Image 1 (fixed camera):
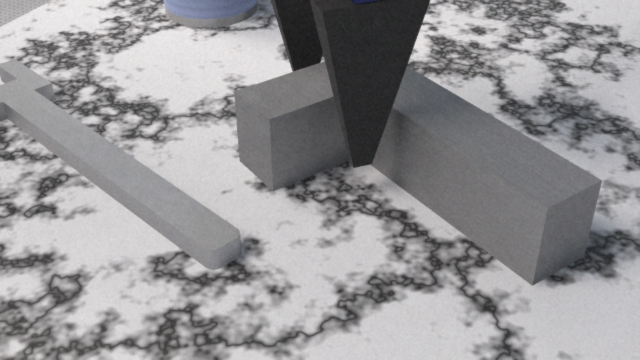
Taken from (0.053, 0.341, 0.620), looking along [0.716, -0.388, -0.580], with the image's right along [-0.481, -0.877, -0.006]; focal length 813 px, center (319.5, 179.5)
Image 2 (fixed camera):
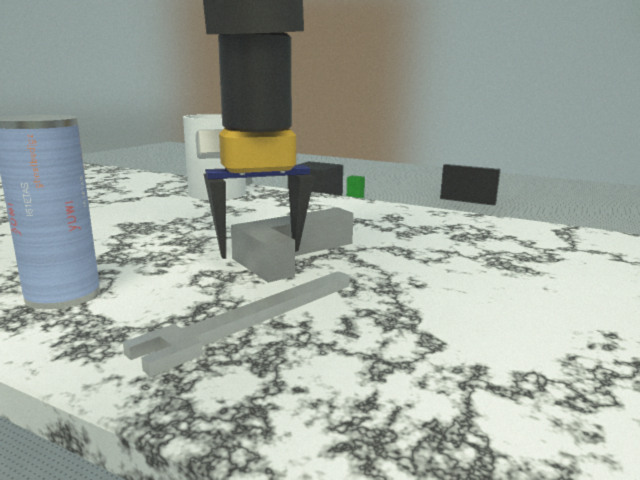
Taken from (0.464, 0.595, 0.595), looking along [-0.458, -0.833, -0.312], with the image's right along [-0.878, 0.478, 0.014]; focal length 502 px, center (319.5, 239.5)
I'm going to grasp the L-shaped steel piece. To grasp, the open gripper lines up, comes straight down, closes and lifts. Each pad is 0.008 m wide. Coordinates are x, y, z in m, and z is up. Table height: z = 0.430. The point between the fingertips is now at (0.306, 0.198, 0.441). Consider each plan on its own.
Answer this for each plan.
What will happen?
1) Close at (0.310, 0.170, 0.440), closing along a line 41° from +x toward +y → It slips out as the fingers close.
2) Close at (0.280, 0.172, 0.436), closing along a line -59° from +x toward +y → It swings in the fingers, since they grip too far from its center of mass.
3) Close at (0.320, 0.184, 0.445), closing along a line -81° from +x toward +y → A finger hits the L-shaped steel piece on the way in.
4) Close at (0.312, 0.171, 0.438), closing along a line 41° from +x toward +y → It slips out as the fingers close.
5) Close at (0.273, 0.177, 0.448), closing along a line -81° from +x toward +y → It's held firmly, and lifts cleanly.
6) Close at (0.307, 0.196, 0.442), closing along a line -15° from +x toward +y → It swings in the fingers, since they grip too far from its center of mass.
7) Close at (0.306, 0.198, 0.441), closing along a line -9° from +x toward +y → It swings in the fingers, since they grip too far from its center of mass.
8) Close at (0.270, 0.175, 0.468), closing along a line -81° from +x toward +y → The fingers miss it, and close on air.
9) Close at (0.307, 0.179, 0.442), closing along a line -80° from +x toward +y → A finger hits the L-shaped steel piece on the way in.
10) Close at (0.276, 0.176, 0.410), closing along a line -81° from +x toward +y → A finger hits the table on the way in.
